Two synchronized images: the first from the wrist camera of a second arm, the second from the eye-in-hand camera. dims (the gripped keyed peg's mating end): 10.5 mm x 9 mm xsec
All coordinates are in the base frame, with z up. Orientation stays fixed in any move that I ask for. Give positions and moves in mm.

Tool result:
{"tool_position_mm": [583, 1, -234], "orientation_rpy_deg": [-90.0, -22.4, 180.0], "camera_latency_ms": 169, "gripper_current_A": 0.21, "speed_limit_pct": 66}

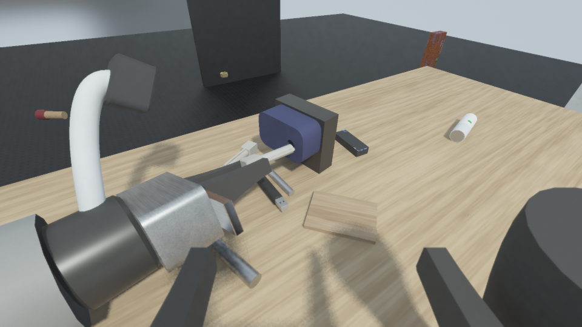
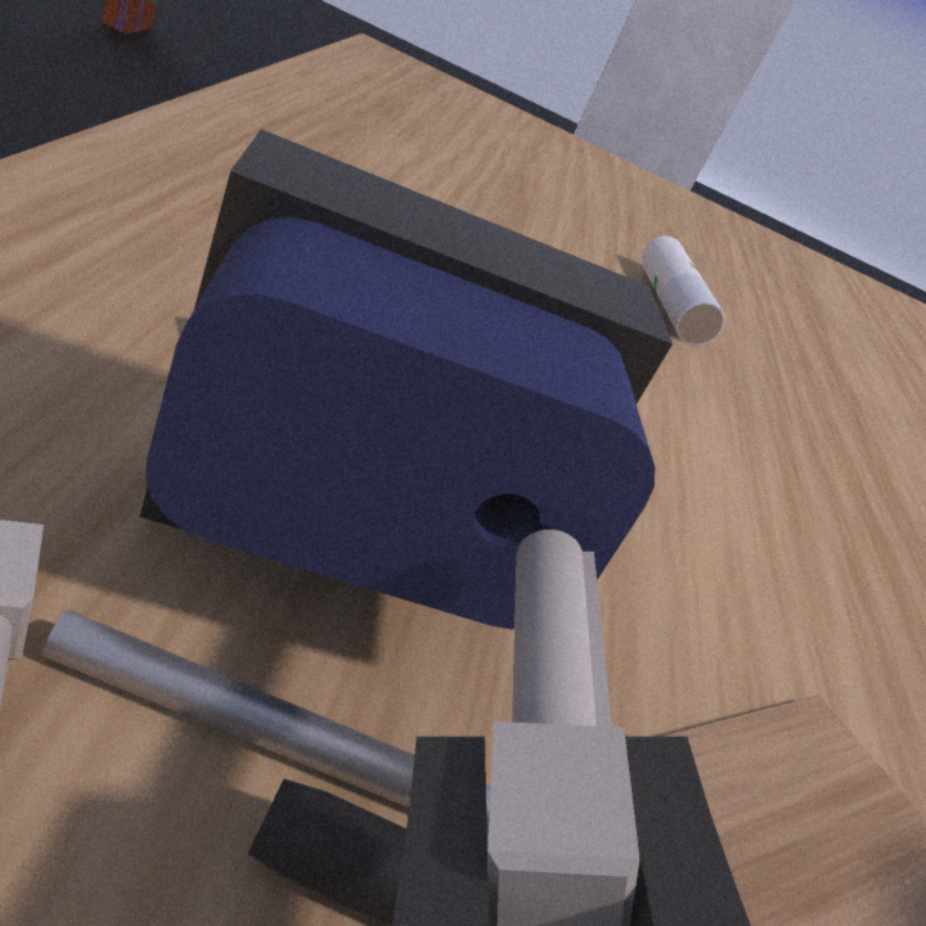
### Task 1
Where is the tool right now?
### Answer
[583, 1, -234]
